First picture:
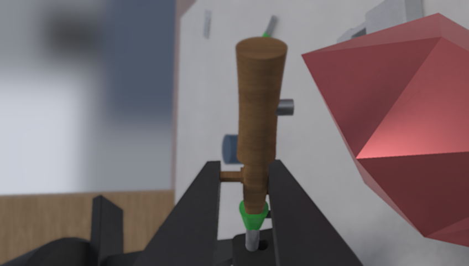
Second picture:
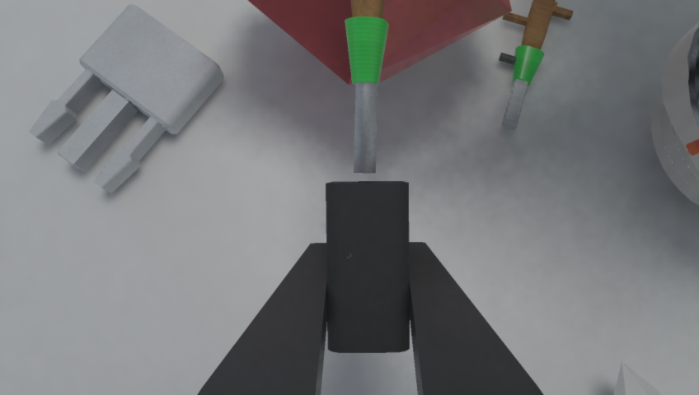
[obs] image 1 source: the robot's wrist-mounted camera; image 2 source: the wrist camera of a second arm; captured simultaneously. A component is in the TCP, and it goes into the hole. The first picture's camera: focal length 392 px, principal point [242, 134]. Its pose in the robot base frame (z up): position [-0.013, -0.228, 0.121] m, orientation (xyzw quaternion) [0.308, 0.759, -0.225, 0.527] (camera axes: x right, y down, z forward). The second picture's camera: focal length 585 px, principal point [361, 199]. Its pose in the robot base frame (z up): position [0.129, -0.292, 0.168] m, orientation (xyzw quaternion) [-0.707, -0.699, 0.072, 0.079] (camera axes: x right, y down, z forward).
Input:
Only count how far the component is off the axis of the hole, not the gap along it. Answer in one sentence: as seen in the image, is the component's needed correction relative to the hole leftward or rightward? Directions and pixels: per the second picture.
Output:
Its needed correction is leftward.
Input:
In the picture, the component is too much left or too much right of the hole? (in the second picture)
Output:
Too much right
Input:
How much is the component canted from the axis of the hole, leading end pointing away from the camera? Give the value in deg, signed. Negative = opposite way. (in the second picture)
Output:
1
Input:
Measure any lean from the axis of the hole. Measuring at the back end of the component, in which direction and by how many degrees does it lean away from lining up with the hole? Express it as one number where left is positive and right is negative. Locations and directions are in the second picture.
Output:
-2°
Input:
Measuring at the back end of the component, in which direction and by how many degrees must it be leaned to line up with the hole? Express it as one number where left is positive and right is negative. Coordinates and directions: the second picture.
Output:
+2°
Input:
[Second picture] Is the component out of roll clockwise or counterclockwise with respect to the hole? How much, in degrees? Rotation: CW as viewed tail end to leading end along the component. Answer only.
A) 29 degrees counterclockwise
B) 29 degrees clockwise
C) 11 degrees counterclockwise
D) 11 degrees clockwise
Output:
D
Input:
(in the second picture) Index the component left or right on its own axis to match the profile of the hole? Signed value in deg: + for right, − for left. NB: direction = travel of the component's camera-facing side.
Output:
11
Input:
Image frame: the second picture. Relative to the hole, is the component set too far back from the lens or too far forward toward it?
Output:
Too far forward toward the lens, 3.6 mm.
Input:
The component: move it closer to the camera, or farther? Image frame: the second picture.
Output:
Farther
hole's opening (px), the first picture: [261, 244]
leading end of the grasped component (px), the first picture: [252, 245]
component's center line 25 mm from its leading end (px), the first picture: [253, 208]
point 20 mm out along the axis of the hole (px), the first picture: [264, 213]
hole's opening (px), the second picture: [359, 182]
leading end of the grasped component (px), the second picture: [362, 172]
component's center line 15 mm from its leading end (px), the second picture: [365, 84]
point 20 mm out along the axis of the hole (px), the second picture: [358, 68]
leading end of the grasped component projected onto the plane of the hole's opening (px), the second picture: [362, 182]
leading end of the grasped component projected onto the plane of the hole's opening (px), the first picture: [251, 247]
